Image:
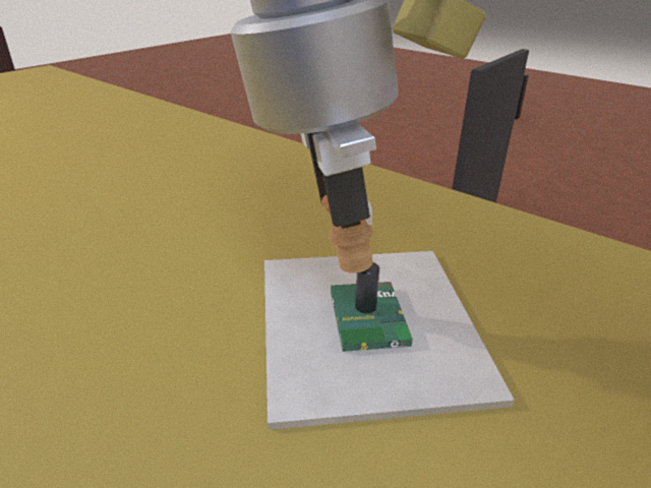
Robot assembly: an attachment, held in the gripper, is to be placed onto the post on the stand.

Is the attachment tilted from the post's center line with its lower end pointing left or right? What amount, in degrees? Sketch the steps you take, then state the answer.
Lower end at (356,263)
20 mm back along its center line: (351,237)
If it were straight, that would be at (357,237)
The difference has a component of 6.2 px left
At about 1.6 px/mm, that's 6.2 / 1.6 = 3.9 mm
Its rear end leans asin(3.9 / 20) = 11° that way, so its lower end points right
Answer: right, 11°

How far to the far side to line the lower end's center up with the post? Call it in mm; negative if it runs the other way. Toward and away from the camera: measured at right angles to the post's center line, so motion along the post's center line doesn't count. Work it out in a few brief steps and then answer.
Lower end at (356,263), post at (368,266)
Gap along the axis ≈ 3.7 mm
Pushed straight on, it lands at (356,268)
Its miss has a component of 2.5 px to the near side
Scale that way ≈ 0.88 px/mm
Offset = 2.5 / 0.88 = 2.8 mm
Answer: 2.8
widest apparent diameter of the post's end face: 20 px
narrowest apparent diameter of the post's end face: 11 px
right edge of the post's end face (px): (378,267)
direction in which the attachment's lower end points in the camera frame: [0.17, 0.85, 0.49]
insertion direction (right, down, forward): [-0.02, 0.85, 0.53]
